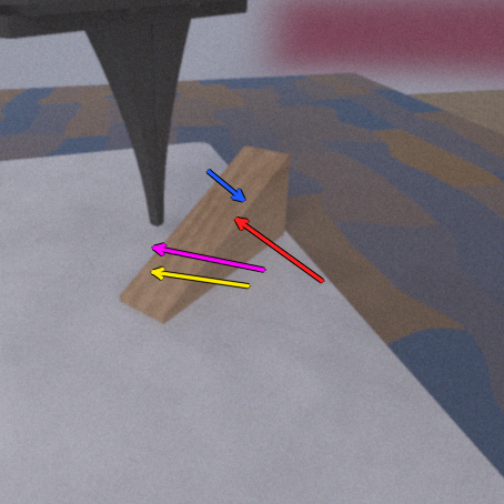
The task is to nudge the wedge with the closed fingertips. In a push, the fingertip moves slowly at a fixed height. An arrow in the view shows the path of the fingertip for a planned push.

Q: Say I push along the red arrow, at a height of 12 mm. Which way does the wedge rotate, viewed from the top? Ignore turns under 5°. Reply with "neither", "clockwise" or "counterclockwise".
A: counterclockwise
